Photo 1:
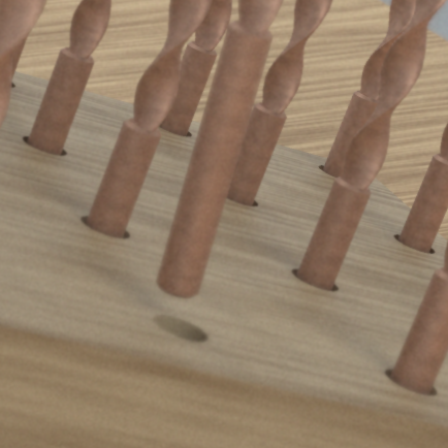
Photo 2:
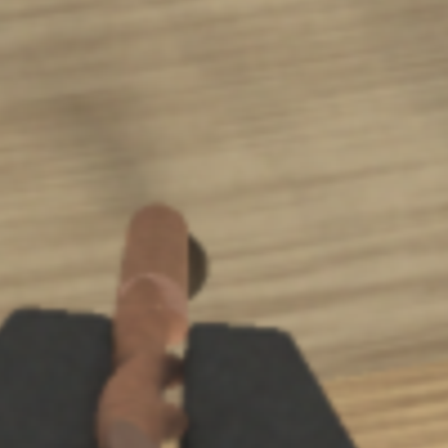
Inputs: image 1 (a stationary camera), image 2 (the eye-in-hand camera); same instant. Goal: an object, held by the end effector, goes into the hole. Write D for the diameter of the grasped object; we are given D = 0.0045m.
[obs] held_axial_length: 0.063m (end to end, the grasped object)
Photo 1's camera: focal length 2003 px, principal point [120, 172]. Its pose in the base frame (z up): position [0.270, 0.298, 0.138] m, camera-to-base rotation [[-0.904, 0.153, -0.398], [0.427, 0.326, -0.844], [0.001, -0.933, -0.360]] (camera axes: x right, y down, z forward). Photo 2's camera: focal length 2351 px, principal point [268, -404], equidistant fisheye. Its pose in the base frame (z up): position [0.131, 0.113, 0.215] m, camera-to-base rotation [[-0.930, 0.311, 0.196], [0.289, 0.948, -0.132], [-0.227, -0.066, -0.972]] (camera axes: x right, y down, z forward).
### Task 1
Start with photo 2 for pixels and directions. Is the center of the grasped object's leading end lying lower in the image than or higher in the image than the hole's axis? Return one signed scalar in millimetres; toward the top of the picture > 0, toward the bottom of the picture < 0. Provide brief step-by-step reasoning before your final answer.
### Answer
Leading end at [157, 233], hole at [168, 267]
Gap along the axis ≈ 2.8 mm
Pushed straight in, it lands at [154, 228]
Its miss has a component of 39.6 px toward the top of the picture
Scale that way ≈ 13.28 px/mm
Offset = 39.6 / 13.28 = 3.0 mm
Answer: 3.0
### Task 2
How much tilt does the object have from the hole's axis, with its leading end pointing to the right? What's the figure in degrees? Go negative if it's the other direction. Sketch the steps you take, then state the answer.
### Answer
Leading end at [157, 233]
50 mm back along its center line: [144, 393]
If it were straight, that would be at [239, 376]
The difference has a component of 94.0 px to the left
At about 19.41 px/mm, that's 94.0 / 19.41 = 4.8 mm
Its tail end leans asin(4.8 / 50) = 6° that way, so its leading end points to the right
Answer: 6
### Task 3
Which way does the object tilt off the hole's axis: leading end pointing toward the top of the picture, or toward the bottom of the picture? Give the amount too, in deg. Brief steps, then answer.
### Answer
Leading end at [157, 233]
50 mm back along its center line: [144, 393]
If it were straight, that would be at [239, 376]
The difference has a component of 16.9 px toward the bottom of the picture
At about 18.7 px/mm, that's 16.9 / 18.7 = 0.9 mm
Its tail end leans asin(0.9 / 50) = 1° that way, so its leading end points toward the top of the picture
Answer: 1° up
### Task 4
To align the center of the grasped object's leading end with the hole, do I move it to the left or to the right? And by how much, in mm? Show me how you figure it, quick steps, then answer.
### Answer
Leading end at [157, 233], hole at [168, 267]
Gap along the axis ≈ 2.8 mm
Pushed straight in, it lands at [154, 228]
Its miss has a component of 13.1 px to the left
Scale that way ≈ 13.57 px/mm
Offset = 13.1 / 13.57 = 1.0 mm
Answer: 1.0 mm right
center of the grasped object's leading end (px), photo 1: [176, 290]
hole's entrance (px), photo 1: [180, 328]
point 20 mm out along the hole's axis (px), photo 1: [251, 148]
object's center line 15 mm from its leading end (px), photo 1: [215, 154]
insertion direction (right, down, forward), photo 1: [-0.34, 0.91, 0.24]
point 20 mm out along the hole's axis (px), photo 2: [194, 316]
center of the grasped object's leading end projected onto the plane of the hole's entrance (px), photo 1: [166, 314]
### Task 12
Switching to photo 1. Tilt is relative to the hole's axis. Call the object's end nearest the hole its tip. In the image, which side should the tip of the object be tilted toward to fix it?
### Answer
Left
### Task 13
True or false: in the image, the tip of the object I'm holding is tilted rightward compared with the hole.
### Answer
True
